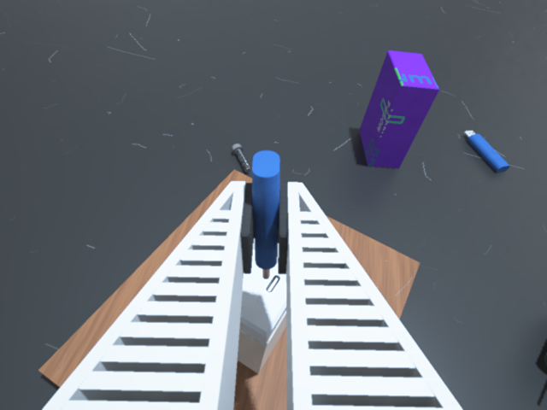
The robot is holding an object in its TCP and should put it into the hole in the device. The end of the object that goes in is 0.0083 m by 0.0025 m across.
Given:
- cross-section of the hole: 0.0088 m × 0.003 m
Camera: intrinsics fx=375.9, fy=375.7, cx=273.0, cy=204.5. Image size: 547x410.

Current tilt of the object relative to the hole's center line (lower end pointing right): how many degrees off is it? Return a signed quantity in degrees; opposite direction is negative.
6
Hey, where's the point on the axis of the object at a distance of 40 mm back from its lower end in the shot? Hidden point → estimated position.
(266, 177)
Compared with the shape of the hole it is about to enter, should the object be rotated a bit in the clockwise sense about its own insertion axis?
Yes
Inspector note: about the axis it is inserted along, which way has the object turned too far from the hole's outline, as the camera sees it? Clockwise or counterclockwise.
counterclockwise
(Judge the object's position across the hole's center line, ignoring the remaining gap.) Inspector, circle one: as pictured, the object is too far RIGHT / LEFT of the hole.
Left
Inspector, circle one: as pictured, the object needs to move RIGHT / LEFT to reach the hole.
Right
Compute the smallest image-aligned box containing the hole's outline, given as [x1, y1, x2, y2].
[265, 275, 280, 292]
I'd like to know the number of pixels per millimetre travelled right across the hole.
2.5
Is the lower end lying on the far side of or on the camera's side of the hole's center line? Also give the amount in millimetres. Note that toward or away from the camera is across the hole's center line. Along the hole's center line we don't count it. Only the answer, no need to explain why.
Camera's side, 8.5 mm
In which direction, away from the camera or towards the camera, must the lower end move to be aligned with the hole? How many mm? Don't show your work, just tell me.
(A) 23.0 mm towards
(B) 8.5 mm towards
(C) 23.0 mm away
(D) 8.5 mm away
D
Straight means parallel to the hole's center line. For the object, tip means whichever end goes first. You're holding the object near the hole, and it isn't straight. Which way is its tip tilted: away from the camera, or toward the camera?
toward
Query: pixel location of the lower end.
(266, 269)
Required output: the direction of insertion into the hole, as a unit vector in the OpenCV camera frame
[-0.11, 0.64, 0.76]
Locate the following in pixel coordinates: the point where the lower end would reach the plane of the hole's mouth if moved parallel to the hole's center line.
(260, 301)
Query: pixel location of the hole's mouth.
(273, 283)
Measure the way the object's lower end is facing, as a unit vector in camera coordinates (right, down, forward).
[-0.01, 0.71, 0.70]
